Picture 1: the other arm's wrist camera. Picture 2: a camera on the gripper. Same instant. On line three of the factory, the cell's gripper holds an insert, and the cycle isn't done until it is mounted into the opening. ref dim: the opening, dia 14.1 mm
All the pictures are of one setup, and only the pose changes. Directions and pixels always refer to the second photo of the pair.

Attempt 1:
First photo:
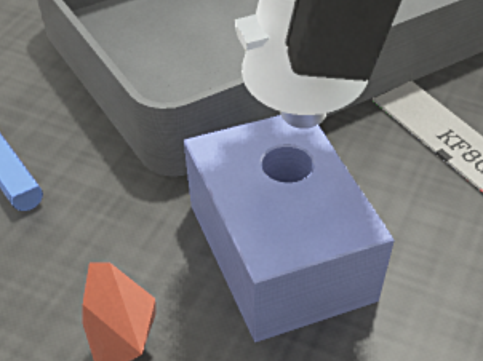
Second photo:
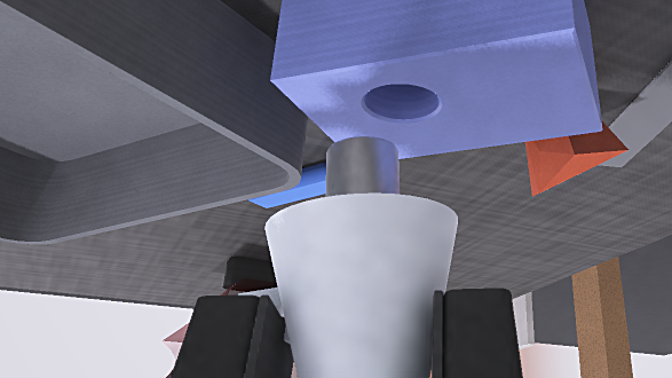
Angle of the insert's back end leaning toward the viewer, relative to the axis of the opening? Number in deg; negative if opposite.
-1

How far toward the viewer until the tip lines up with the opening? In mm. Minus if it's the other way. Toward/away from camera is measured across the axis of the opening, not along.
-4
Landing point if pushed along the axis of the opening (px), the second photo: (366, 93)
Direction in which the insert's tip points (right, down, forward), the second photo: [-0.09, -0.87, 0.48]

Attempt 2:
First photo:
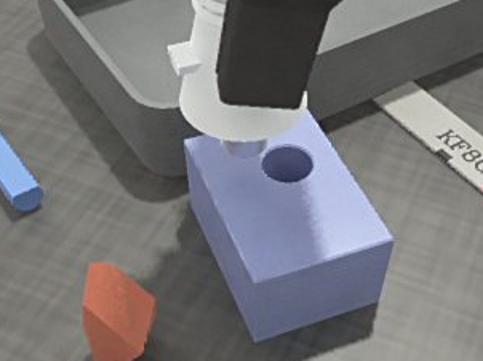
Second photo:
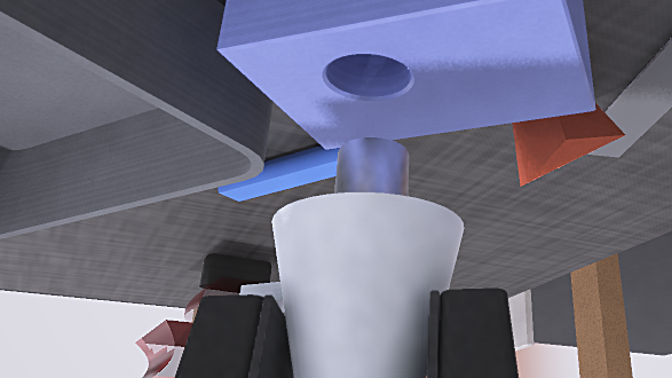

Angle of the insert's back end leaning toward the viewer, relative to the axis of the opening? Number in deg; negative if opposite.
0

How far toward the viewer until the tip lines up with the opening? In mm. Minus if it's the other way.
+11
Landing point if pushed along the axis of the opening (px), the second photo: (376, 111)
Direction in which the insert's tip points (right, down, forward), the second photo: [-0.02, -0.86, 0.50]

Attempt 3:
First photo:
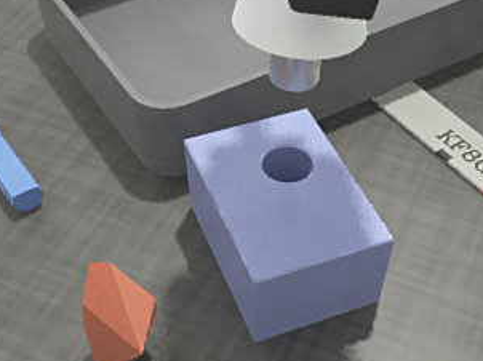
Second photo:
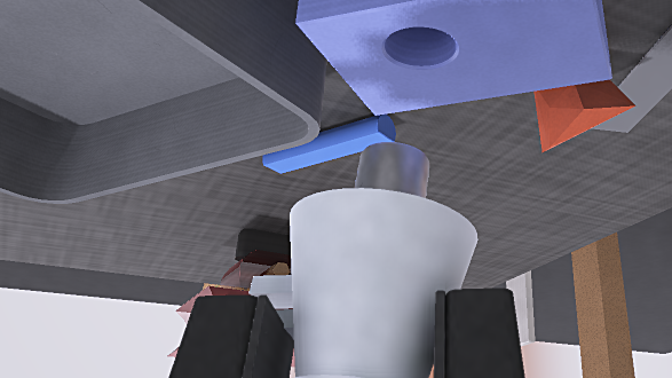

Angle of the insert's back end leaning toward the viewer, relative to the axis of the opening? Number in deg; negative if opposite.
+4

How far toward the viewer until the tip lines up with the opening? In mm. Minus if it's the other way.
-1
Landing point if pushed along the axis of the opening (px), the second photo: (400, 46)
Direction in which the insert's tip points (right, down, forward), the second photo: [0.08, -0.82, 0.57]
